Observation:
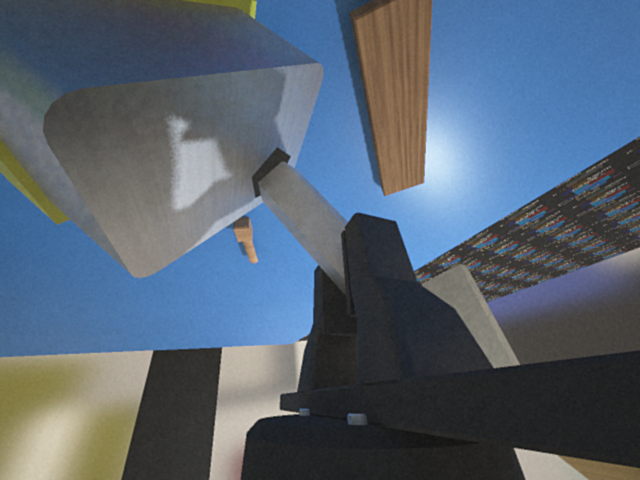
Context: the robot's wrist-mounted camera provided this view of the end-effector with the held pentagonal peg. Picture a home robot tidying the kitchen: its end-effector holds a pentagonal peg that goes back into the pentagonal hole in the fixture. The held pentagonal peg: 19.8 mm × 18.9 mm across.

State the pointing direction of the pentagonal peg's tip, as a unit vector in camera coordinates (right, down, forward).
[-0.66, -0.72, 0.23]

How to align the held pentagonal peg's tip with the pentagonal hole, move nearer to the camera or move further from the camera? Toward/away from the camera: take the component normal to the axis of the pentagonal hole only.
Nearer

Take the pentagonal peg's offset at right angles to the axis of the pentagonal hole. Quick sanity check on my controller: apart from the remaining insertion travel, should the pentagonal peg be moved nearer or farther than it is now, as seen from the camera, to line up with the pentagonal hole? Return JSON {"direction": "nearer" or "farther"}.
{"direction": "nearer"}

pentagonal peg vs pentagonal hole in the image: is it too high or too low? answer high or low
low

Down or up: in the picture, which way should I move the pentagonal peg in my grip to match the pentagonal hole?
up

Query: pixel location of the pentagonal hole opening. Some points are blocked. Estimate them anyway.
x=271, y=173

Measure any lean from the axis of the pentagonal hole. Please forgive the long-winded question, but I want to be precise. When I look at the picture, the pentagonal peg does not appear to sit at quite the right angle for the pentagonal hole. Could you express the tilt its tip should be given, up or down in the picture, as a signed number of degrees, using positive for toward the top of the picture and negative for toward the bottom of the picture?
-9°

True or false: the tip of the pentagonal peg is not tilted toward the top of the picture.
False

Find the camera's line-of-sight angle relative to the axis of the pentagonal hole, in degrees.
65

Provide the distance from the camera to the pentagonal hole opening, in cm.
9.7 cm

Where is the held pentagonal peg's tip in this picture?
x=277, y=181

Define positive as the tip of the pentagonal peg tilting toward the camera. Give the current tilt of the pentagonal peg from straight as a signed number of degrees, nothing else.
-8

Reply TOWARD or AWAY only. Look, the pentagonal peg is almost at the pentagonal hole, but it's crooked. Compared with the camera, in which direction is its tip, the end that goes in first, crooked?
AWAY

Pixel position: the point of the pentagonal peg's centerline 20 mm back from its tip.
x=308, y=215

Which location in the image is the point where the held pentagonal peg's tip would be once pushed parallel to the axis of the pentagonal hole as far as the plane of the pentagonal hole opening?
x=271, y=177

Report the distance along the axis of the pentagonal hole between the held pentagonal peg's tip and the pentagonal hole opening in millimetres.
3.1 mm
